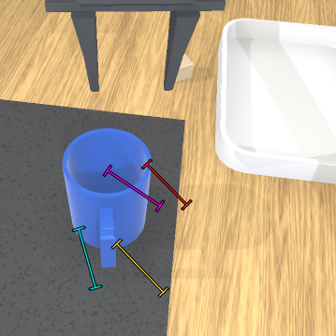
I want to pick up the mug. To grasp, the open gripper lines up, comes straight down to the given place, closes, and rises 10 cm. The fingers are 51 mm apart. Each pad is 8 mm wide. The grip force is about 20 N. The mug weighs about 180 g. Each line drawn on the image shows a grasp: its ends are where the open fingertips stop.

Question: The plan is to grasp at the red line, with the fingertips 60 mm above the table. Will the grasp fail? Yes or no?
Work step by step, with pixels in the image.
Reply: Open fingertips: [146, 164] and [186, 204]
Way in: a finger hits the mug at [143, 143].
Answer: Yes
